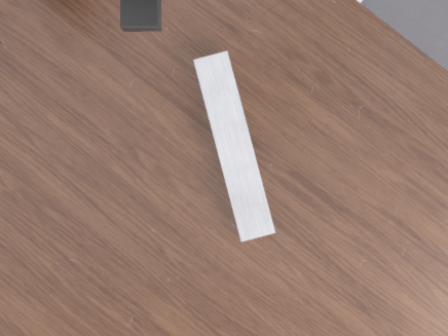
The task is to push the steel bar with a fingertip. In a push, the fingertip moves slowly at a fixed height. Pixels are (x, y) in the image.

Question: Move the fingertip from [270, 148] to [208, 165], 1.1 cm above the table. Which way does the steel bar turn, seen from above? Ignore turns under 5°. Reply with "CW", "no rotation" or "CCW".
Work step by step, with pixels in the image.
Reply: In the image, it goes mostly left.
The center of mass is at [234, 146].
The push's line passes below the center of mass.
Pushing left, below the center of mass, turns it clockwise.
Answer: CW
